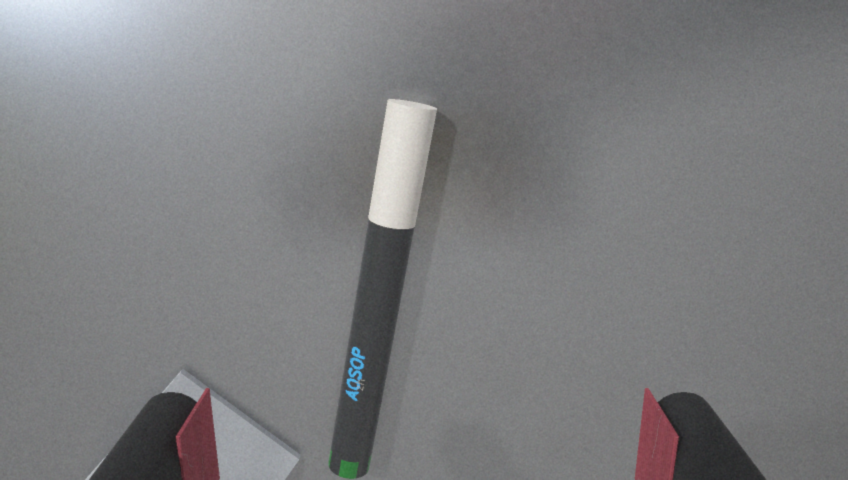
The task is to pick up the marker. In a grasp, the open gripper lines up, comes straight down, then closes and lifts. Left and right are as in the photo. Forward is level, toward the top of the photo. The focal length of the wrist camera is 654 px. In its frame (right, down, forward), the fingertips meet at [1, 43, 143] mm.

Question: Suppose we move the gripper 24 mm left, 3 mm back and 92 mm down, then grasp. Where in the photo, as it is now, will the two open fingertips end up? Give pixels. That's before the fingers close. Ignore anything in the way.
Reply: [228, 288] and [490, 288]

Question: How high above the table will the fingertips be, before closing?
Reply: 7 mm

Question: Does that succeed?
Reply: Yes.

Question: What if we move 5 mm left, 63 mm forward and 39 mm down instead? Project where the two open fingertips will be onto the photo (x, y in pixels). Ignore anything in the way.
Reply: [220, 123] and [596, 122]

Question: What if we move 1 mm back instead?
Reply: [215, 436] and [639, 437]
